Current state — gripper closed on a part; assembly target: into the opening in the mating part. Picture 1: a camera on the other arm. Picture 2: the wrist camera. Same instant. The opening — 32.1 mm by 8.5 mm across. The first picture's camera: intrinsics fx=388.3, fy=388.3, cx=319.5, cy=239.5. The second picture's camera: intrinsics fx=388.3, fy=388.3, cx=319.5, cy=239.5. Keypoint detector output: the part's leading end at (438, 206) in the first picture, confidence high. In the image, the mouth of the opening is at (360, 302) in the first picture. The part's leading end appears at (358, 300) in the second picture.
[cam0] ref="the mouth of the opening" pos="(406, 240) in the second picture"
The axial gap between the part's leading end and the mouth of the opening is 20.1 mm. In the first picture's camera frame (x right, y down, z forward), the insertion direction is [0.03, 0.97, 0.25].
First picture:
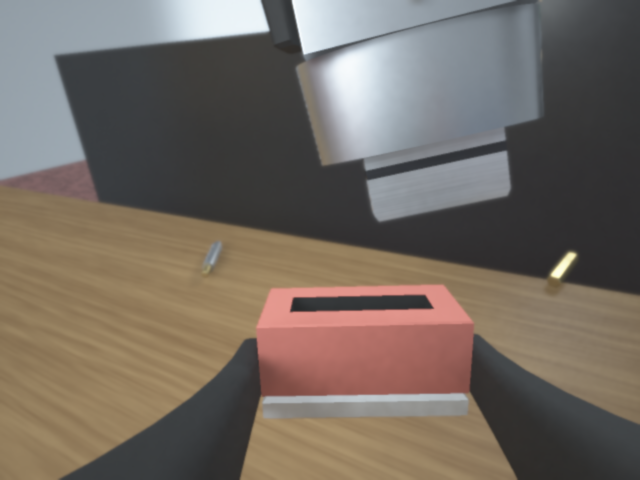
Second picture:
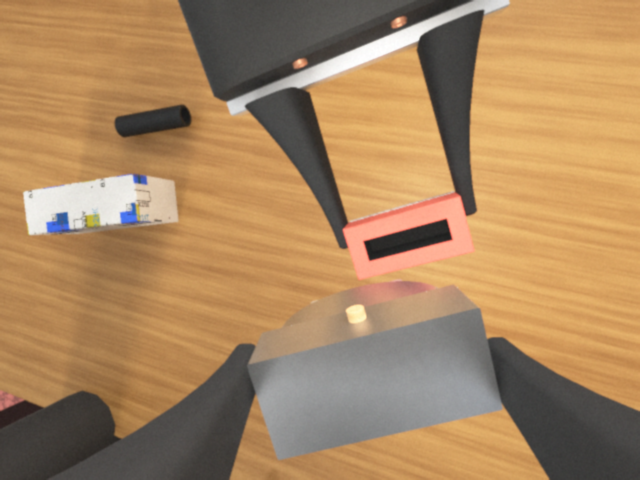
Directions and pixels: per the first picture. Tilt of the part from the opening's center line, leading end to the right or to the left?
Right
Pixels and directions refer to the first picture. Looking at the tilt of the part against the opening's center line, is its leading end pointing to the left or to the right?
Right
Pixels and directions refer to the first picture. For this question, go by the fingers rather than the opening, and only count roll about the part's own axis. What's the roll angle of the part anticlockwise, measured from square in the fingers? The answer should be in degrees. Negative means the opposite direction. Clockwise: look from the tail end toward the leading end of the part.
13.1
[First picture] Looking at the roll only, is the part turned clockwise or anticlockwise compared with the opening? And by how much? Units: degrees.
Clockwise, 2.2°
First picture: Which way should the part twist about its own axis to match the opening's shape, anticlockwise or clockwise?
Anticlockwise
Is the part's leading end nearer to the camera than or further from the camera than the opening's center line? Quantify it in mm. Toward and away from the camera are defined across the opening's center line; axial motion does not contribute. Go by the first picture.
Further, 16 mm
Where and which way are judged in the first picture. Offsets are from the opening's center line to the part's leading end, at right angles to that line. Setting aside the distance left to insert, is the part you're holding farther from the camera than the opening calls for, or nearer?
Farther
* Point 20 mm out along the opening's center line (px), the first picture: (359, 218)
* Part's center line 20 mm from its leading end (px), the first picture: (425, 124)
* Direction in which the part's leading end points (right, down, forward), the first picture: [0.22, 0.95, 0.23]
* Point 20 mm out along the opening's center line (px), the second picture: (406, 253)
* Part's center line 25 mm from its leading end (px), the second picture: (363, 329)
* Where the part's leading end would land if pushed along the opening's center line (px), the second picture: (364, 282)
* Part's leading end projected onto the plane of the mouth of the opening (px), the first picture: (434, 282)
